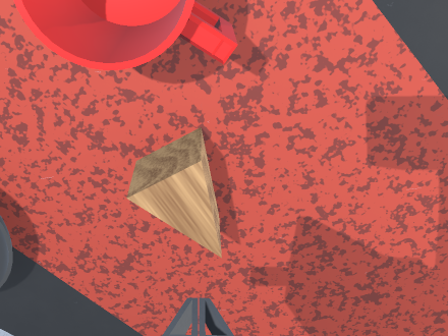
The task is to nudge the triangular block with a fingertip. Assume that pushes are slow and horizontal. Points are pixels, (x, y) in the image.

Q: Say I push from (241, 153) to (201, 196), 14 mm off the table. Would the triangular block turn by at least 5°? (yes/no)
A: yes
